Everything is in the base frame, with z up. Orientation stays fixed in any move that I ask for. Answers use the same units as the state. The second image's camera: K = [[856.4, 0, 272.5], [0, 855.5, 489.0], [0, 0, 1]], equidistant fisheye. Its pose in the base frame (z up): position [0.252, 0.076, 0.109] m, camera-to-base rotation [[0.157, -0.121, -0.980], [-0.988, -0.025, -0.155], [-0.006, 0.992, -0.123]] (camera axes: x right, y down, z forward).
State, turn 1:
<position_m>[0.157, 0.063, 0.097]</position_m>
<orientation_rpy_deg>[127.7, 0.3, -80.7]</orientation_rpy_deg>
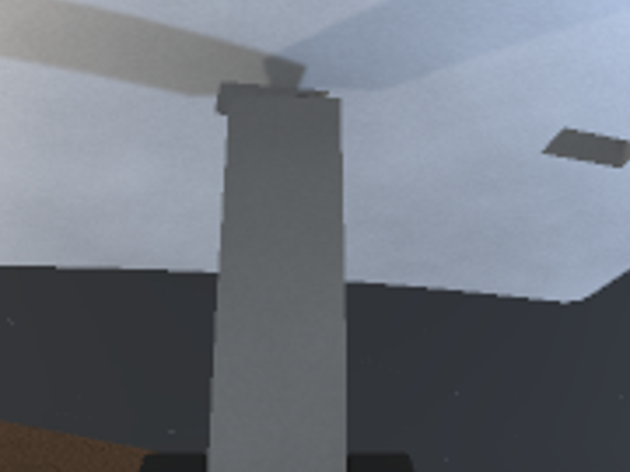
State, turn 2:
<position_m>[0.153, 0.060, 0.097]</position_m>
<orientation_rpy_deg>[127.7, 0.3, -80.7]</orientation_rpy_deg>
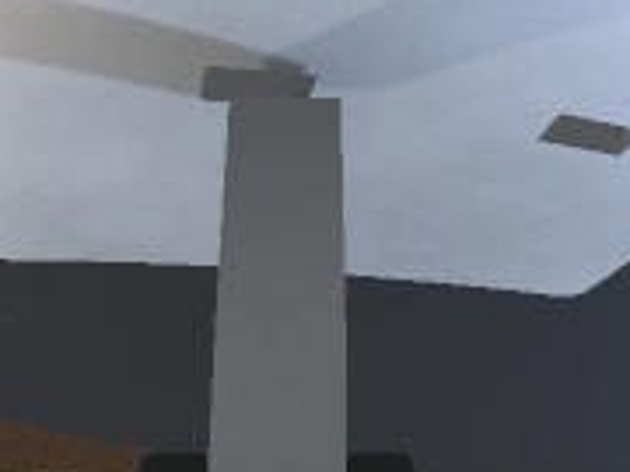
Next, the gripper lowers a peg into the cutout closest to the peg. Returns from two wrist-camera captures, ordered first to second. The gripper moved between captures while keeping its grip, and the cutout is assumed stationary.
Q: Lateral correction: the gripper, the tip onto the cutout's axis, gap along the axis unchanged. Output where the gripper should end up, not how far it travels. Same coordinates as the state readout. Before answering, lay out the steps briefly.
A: Now at [0.153, 0.060, 0.097]
Move by [0.000, 0.004, 0.000]
x: 0.153 + 0.000 = 0.153
y: 0.060 + 0.004 = 0.064
z: 0.097 + 0.000 = 0.097
Answer: [0.153, 0.064, 0.097]
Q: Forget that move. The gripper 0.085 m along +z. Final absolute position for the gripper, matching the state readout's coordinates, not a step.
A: [0.153, 0.060, 0.182]
